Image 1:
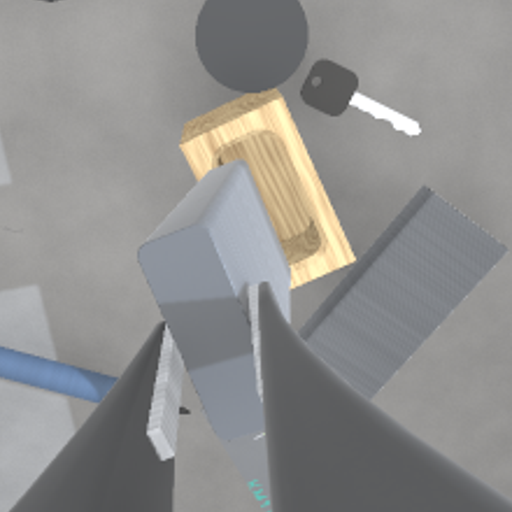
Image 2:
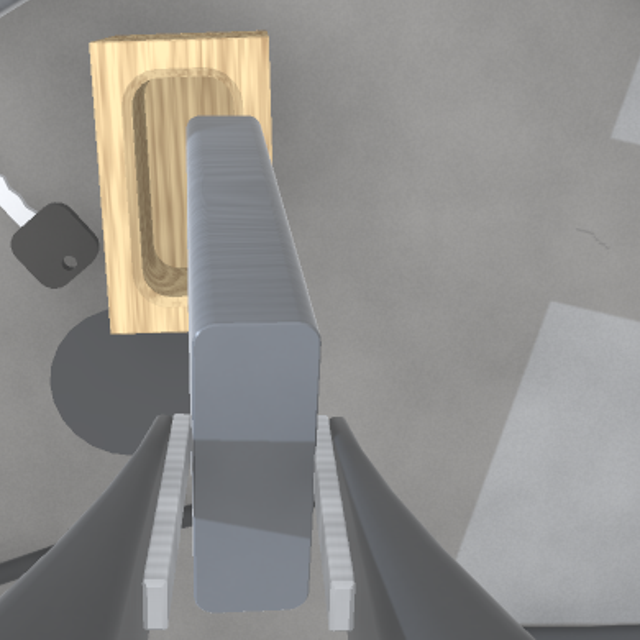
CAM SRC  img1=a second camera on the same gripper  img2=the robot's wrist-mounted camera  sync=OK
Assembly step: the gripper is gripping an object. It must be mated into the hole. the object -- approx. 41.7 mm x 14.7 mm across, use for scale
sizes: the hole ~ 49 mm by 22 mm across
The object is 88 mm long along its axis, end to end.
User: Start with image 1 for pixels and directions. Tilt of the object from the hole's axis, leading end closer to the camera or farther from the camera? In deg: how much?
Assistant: 8° farther

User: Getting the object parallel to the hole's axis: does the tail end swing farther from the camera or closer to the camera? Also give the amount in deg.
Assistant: 8° farther

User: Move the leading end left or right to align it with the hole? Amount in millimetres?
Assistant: 9 mm right

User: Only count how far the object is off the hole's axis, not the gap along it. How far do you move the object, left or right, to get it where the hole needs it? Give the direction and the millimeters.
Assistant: 9 mm right

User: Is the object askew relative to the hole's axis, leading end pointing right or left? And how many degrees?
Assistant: 6° right

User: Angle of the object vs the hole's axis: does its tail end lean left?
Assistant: Yes

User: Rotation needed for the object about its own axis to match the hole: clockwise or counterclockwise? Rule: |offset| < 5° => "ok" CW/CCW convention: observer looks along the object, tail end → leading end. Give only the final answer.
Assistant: ok
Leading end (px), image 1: [248, 224]
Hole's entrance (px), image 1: [270, 205]
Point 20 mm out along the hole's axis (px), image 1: [276, 225]
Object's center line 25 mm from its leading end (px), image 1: [241, 245]
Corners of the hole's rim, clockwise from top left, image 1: [210, 156], [270, 128], [327, 251], [270, 276]
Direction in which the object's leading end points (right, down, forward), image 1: [0.11, -0.18, 0.98]
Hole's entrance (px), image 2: [186, 191]
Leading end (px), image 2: [223, 215]
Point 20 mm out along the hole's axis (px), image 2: [179, 210]
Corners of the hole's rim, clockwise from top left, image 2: [128, 79], [232, 76], [241, 297], [143, 300]
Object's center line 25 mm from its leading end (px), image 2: [229, 264]
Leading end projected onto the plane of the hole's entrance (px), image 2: [225, 200]
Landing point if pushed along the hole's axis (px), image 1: [245, 209]

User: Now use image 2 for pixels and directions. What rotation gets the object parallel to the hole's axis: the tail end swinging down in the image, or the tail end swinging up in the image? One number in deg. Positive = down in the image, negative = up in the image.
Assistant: -9
